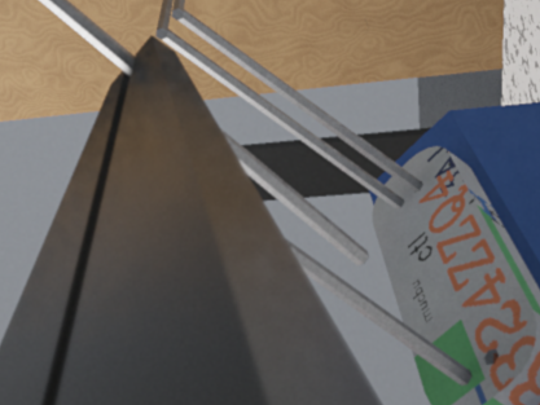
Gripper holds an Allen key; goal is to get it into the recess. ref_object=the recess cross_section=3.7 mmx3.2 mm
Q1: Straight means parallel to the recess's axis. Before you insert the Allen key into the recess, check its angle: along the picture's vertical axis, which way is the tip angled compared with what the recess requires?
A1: Down
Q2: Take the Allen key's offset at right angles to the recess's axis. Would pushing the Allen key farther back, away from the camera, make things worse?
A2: No
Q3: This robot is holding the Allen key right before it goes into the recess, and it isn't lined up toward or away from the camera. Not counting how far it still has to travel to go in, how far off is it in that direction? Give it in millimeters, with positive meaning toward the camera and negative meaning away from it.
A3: +2.9 mm
